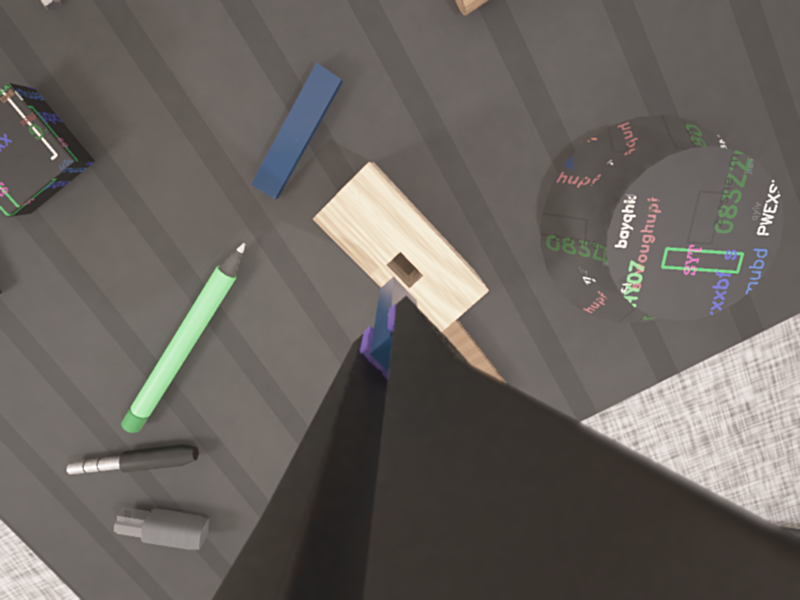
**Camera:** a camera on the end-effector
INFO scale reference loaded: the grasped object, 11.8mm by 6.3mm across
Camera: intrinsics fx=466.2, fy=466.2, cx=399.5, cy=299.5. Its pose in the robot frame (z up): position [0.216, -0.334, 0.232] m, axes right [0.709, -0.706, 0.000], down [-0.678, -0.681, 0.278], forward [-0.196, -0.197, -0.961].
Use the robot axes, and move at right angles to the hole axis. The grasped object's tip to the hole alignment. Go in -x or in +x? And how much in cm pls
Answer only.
+x, 0.4 cm
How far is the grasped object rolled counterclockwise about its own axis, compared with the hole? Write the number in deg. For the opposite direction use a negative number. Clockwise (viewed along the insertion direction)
-0.9
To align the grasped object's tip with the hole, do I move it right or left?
right
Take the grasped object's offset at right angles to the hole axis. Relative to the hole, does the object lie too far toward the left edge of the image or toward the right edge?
It lies too far toward the left edge.
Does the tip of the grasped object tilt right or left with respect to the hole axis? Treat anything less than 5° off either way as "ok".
ok
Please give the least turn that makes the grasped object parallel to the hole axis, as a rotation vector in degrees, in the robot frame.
[0, 0, 0]
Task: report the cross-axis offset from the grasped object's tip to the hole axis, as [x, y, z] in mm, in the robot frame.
[3.5, 0.1, 0.0]
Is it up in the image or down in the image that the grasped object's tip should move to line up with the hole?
up
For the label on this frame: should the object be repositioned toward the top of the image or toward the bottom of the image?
Top
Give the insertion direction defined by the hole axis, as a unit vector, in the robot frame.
[0.00, 0.00, -1.00]
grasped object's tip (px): (398, 294)
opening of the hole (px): (404, 270)
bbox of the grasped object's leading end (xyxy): [380, 275, 417, 312]
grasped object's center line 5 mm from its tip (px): (398, 298)
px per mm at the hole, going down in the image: 2.5
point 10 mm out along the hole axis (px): (405, 276)
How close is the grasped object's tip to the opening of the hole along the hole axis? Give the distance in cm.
Hard to tell from nearly end-on: about 1 to 2.9 cm. A look from the side would settle it.
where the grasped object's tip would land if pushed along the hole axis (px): (398, 276)
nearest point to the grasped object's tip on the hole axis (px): (405, 287)
